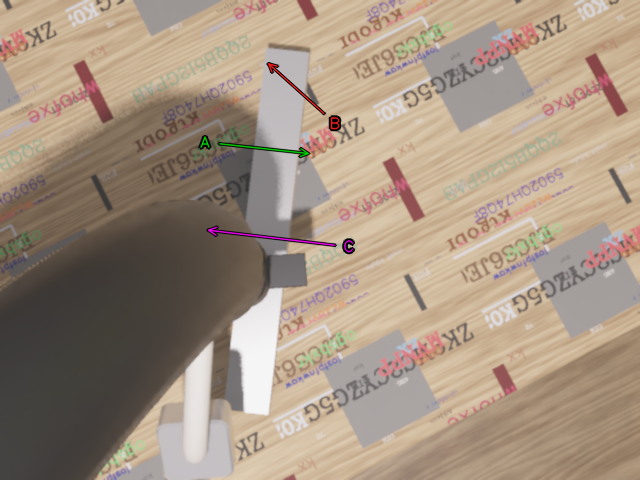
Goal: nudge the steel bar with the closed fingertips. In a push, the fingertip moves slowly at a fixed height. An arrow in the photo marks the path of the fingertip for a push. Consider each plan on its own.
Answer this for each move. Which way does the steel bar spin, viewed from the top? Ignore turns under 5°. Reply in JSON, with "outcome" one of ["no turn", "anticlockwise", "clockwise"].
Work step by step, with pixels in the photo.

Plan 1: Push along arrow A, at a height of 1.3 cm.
Center of mass: [268, 230]
Path: [219, 143] to [308, 153]
Looking along the push, its line passes 5.8 cm left of the center of mass.
Pushing on the left turns it clockwise.
Answer: {"outcome": "clockwise"}

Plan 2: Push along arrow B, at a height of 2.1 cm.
Center of mass: [268, 230]
Path: [324, 113] to [268, 63]
Looking along the push, its line passes 8.8 cm right of the center of mass.
Pushing on the right turns it counterclockwise.
Answer: {"outcome": "anticlockwise"}
